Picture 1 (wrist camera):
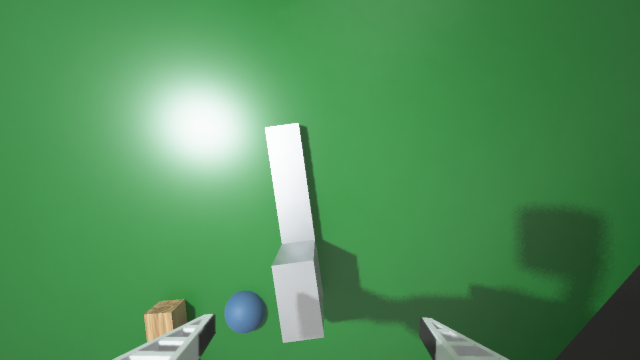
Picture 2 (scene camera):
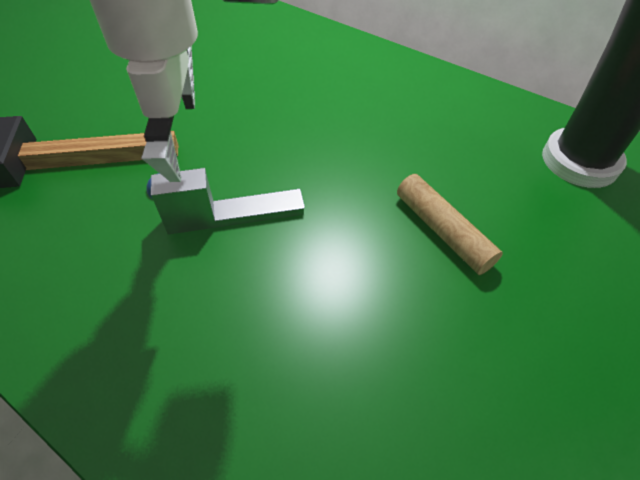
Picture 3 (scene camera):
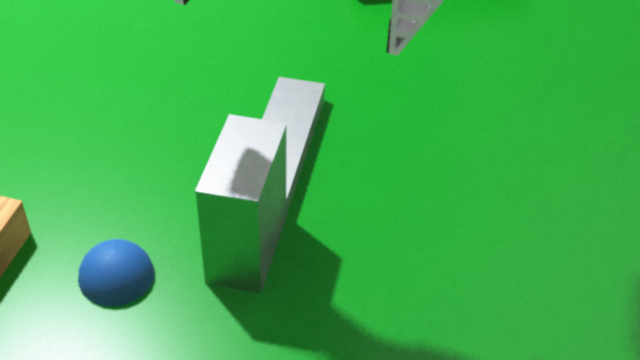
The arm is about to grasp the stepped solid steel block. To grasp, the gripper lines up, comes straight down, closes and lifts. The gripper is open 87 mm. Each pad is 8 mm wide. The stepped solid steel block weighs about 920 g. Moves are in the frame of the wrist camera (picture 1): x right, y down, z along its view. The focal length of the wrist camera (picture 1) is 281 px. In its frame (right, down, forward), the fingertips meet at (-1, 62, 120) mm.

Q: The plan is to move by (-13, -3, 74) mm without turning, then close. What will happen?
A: It's held firmly, and lifts cleanly.

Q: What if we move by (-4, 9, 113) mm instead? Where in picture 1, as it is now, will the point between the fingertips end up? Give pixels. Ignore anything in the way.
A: (313, 265)

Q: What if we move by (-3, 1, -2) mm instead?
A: (311, 330)

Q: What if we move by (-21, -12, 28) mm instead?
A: (277, 275)

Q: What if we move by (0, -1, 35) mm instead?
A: (318, 290)

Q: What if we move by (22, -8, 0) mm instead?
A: (370, 305)

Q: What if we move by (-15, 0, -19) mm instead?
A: (275, 353)

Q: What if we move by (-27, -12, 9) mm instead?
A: (258, 289)
